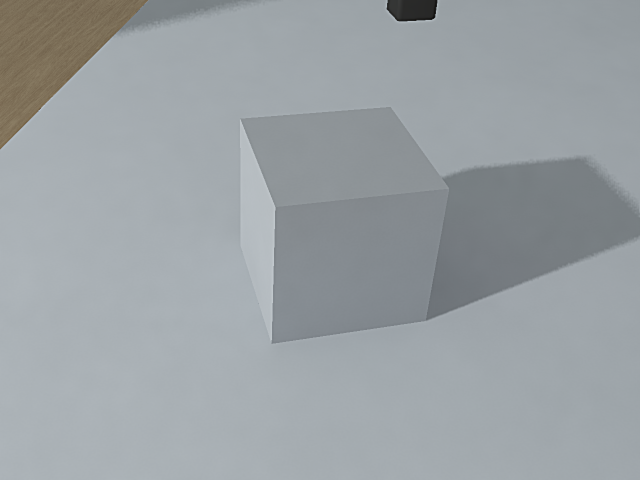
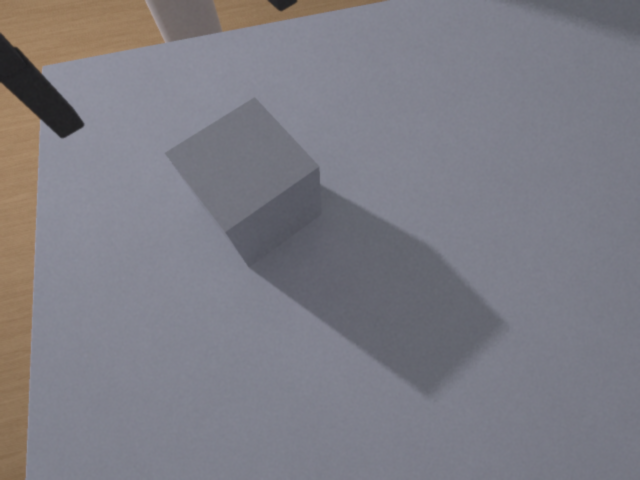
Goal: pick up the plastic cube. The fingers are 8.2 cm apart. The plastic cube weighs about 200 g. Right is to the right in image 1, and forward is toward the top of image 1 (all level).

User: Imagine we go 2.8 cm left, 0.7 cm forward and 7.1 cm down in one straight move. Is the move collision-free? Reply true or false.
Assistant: true
